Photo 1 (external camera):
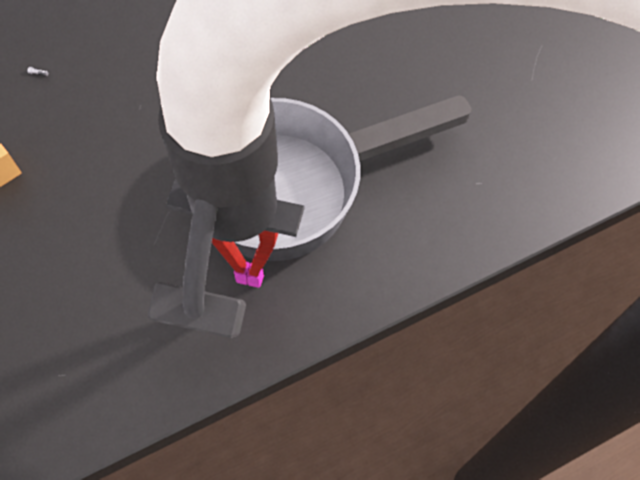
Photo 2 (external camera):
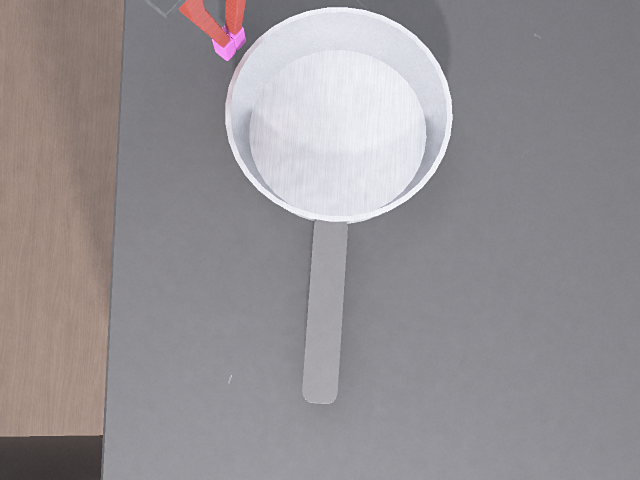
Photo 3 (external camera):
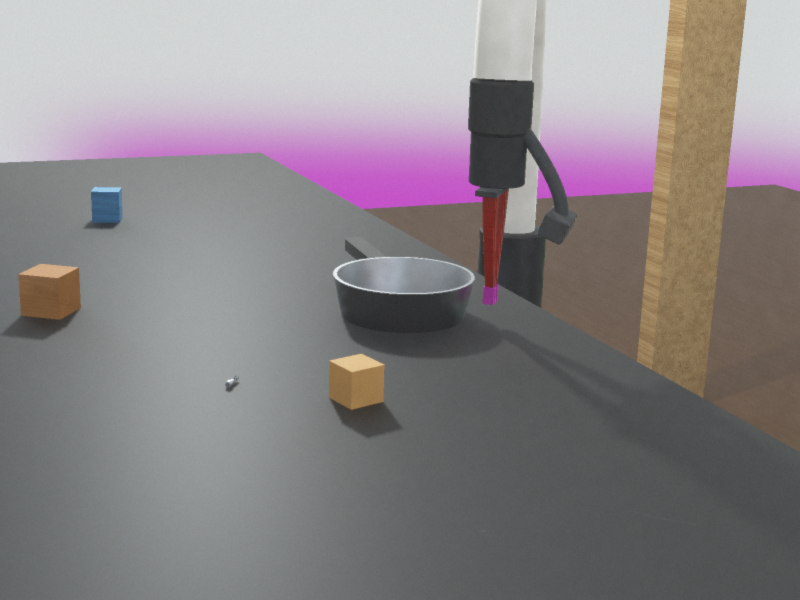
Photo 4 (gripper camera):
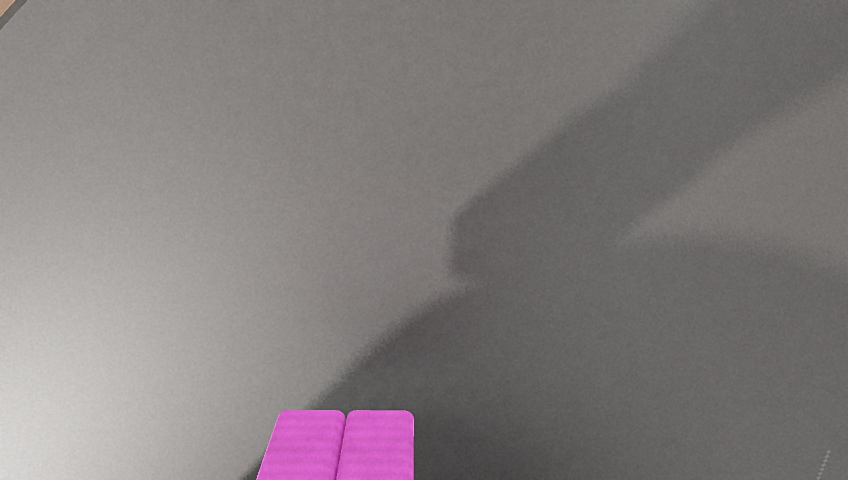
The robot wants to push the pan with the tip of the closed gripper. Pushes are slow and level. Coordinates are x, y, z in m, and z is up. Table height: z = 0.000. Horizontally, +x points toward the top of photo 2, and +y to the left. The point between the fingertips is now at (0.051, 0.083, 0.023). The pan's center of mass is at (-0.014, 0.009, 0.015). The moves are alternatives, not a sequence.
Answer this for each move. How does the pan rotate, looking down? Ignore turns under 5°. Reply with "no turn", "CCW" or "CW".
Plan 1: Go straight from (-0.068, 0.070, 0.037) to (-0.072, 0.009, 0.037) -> CCW
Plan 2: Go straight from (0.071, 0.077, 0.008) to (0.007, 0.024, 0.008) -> no turn
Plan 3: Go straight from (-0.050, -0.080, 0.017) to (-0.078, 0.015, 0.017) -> CW
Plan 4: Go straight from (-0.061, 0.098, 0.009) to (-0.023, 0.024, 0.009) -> no turn
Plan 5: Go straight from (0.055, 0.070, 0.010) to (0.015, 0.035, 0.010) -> no turn
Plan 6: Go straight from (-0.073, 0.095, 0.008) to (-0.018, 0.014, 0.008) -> no turn
